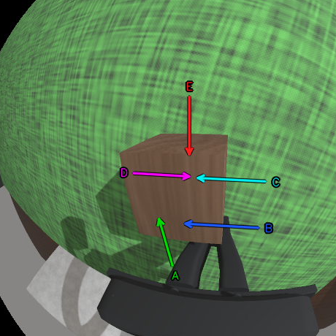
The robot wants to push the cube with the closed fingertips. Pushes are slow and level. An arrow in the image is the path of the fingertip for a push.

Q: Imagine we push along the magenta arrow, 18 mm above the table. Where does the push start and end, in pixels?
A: From [133, 173] to [189, 176]

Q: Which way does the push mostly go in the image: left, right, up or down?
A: right

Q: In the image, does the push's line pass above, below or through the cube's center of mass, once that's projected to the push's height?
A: Through it

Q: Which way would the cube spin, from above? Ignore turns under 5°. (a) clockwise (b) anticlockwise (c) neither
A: c
